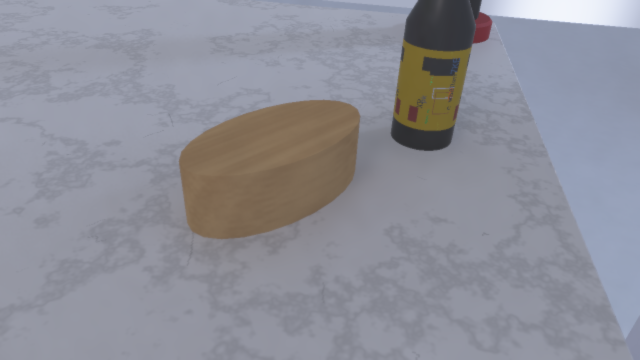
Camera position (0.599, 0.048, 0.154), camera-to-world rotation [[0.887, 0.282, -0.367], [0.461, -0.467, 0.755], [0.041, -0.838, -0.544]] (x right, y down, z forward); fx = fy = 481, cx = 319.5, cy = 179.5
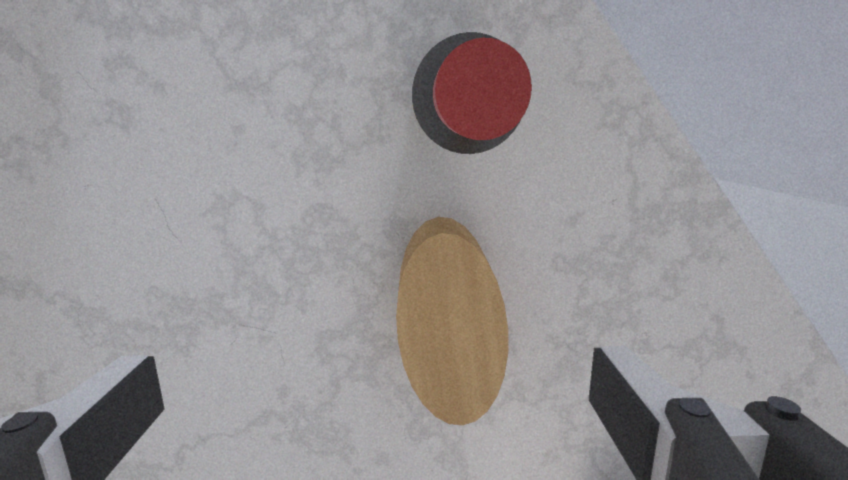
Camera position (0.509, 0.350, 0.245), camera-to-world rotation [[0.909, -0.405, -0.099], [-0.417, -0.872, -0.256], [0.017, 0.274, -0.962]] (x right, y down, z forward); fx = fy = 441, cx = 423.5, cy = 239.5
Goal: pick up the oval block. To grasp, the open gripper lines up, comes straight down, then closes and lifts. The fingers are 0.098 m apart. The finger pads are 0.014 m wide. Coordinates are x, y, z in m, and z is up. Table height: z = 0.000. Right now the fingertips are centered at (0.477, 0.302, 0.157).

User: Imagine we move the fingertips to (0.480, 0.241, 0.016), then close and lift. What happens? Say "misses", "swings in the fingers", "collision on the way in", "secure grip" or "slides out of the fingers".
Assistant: secure grip

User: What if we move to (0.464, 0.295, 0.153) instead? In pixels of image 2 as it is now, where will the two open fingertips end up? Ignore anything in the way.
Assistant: (142, 411) and (544, 403)
